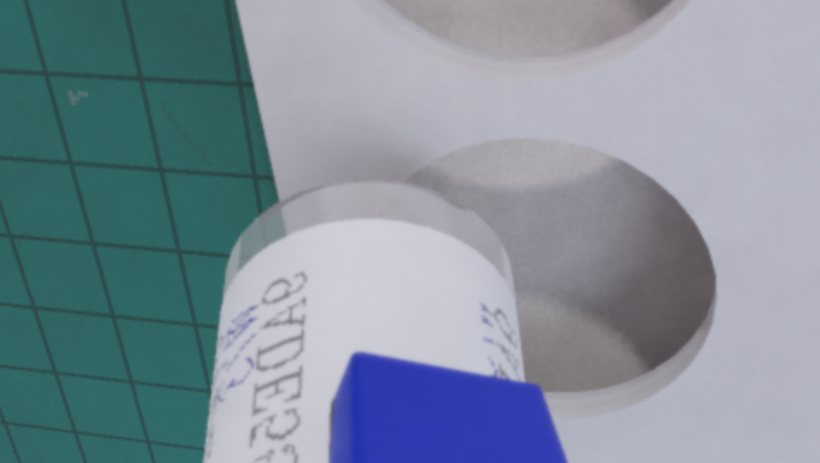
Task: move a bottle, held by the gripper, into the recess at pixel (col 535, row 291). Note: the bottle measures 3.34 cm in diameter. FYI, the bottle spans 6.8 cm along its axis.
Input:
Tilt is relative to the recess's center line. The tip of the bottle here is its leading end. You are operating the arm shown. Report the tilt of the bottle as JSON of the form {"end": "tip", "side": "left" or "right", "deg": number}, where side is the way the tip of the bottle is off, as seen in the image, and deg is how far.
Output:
{"end": "tip", "side": "left", "deg": 15.5}
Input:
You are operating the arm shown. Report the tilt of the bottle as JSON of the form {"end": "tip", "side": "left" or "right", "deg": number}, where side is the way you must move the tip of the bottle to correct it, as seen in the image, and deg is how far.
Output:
{"end": "tip", "side": "right", "deg": 15.5}
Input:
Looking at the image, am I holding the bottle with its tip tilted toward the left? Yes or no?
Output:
Yes
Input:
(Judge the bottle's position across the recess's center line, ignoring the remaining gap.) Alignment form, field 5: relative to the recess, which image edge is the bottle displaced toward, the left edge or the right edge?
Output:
Left edge
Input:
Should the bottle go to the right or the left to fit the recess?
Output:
It should go to the right.
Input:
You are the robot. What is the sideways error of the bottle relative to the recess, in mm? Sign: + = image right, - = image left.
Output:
-19.2 mm
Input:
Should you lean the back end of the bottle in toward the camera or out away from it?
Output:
toward
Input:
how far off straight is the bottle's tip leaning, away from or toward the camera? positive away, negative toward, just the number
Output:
-3.7°
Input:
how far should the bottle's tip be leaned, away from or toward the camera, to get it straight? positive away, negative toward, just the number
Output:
+3.7°
